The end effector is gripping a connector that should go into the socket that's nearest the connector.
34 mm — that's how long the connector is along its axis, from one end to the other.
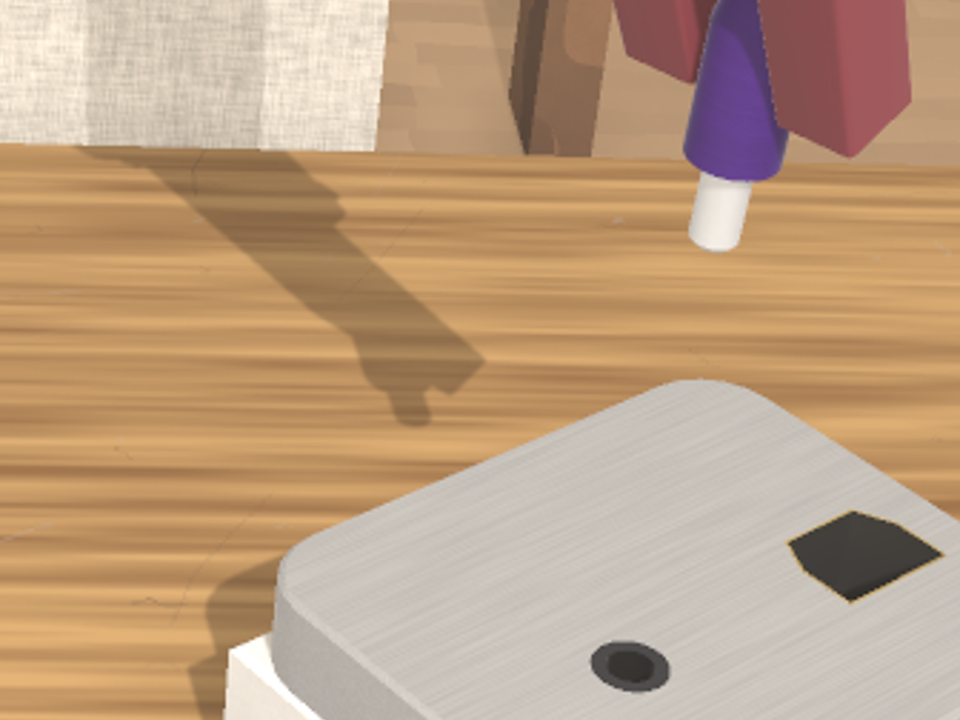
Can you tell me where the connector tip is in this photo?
(712, 242)

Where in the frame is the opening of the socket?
(630, 666)

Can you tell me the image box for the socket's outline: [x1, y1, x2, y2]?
[605, 650, 655, 682]

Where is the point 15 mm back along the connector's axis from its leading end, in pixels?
(739, 122)

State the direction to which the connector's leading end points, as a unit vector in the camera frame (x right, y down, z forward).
[-0.09, 0.80, 0.59]

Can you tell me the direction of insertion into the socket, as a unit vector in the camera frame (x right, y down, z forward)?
[-0.06, 0.82, 0.56]

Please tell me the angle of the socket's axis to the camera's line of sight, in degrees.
52

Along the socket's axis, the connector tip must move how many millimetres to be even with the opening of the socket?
58.7 mm

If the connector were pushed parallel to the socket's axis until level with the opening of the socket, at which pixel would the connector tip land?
(636, 666)
